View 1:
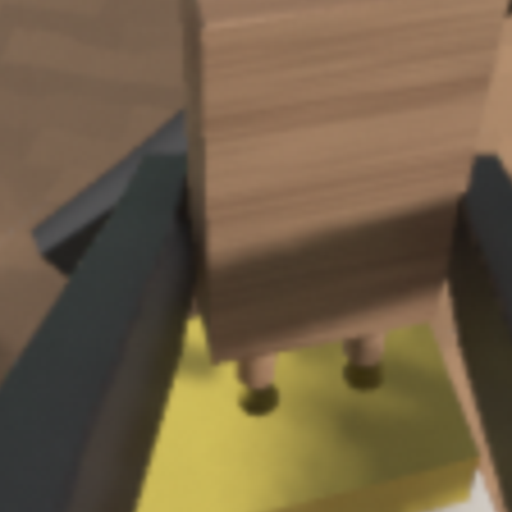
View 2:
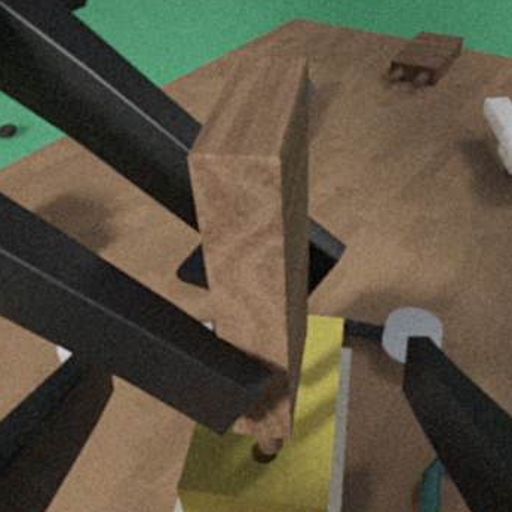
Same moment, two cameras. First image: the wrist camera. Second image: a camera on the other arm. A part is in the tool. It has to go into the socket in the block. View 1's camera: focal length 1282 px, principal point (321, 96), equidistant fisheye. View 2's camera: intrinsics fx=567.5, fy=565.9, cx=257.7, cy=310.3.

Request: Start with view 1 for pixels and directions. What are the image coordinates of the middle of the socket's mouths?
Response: (311, 385)
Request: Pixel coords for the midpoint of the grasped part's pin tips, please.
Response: (309, 362)
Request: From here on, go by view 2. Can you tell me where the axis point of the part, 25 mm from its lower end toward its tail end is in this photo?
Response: (272, 351)
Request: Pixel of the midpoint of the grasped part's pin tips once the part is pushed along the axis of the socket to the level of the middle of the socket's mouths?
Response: (276, 424)
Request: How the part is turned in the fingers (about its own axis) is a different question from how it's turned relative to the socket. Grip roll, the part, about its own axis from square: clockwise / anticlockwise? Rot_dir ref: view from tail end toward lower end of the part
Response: anticlockwise
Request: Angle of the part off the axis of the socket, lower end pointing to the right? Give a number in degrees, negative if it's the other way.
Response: 1.6
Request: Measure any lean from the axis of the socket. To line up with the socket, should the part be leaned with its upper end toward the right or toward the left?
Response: Its upper end should be leaned toward the right.
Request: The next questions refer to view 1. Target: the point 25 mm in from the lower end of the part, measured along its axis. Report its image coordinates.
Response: (317, 274)
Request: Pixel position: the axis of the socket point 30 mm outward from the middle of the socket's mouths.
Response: (314, 280)
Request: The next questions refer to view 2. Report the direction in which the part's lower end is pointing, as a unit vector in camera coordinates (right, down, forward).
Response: [0.06, 0.70, 0.71]
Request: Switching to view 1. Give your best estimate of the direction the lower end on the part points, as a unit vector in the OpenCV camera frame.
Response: [-0.05, 0.66, 0.75]
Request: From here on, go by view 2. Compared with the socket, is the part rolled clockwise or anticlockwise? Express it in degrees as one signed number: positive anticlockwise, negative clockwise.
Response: -0.7
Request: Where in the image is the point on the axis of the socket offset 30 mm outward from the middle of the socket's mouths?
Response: (266, 345)
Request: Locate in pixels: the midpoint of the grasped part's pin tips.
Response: (276, 415)
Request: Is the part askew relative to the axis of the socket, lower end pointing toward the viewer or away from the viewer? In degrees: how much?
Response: 1.6° away
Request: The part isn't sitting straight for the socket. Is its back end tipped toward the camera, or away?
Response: Toward
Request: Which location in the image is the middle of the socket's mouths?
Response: (269, 423)
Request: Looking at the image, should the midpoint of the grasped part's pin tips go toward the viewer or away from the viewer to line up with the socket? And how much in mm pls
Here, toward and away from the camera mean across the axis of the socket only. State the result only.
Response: 0.4 mm away
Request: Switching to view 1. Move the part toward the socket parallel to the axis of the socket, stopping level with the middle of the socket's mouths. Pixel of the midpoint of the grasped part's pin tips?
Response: (308, 375)
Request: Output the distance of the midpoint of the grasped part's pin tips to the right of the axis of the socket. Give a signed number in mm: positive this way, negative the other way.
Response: -0.5
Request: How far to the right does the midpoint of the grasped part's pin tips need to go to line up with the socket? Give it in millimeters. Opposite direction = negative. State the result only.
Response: 0.5
